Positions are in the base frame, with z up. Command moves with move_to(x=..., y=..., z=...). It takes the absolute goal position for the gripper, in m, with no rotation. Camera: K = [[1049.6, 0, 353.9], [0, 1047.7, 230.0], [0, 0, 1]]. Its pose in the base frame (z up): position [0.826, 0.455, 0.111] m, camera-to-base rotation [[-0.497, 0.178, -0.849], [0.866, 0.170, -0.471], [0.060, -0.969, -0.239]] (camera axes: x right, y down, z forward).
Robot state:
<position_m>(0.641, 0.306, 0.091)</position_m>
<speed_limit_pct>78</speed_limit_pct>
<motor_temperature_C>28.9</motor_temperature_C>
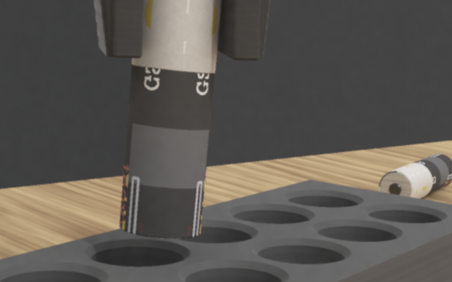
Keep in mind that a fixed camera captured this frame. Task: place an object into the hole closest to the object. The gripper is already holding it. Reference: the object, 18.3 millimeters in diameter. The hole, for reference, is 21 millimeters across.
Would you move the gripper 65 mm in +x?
move_to(x=0.706, y=0.306, z=0.091)
